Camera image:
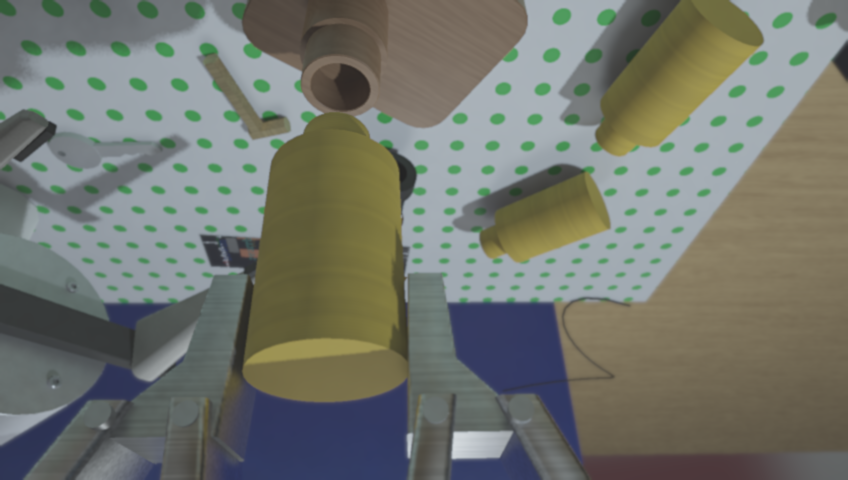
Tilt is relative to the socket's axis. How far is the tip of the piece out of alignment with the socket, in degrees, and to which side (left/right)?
3 degrees, left
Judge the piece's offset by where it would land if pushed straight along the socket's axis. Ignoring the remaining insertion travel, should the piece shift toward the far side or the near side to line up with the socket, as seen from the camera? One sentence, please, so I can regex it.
It should shift toward the far side.
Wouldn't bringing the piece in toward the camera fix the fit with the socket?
No
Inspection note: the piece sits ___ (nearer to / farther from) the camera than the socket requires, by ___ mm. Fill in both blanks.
Nearer to, 9 mm
